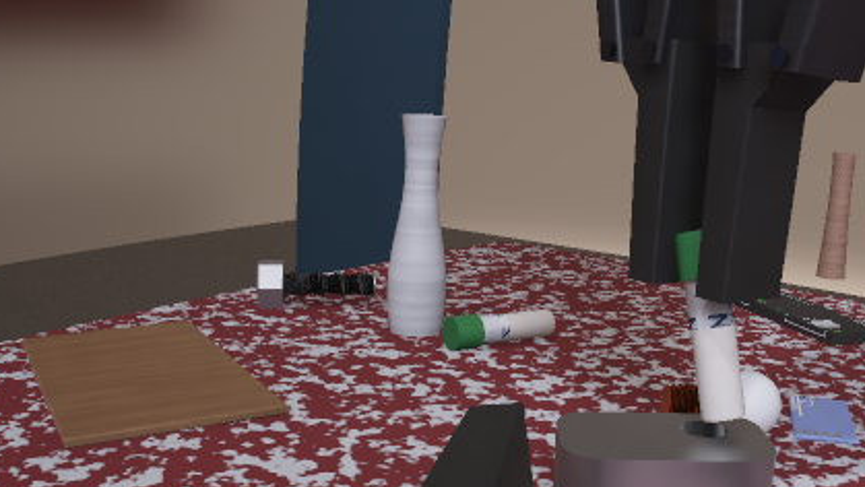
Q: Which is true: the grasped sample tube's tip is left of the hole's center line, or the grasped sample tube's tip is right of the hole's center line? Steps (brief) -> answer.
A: Leading end at (724, 418), hole at (703, 428)
Gap along the axis ≈ 3.1 mm
Pushed straight in, it lands at (722, 431)
Its miss has a component of 19.2 px right
Scale that way ≈ 4.19 px/mm
Offset = 19.2 / 4.19 = 4.6 mm
So: Right
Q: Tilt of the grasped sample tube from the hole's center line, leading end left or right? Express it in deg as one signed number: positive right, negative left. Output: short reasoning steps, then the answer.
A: Leading end at (724, 418)
30 mm back along its center line: (708, 293)
If it were straight, that would be at (736, 295)
The difference has a component of 28.7 px left
At about 4.29 px/mm, that's 28.7 / 4.29 = 6.7 mm
Its back end leans asin(6.7 / 30) = 13° that way, so its leading end points right
So: 13
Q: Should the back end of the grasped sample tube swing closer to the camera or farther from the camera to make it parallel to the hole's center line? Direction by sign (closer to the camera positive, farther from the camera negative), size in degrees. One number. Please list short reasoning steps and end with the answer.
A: If it were straight, the grasped sample tube would be seen about 72° from end-on
It's seen about 85° from end-on
Its back end leans 85 - 72 = 13° farther from the camera, so its leading end points closer to the camera
So: 13
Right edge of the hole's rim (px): (727, 431)
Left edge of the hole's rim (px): (679, 426)
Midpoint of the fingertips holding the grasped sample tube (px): (702, 287)
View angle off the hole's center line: 71°
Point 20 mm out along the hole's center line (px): (711, 348)
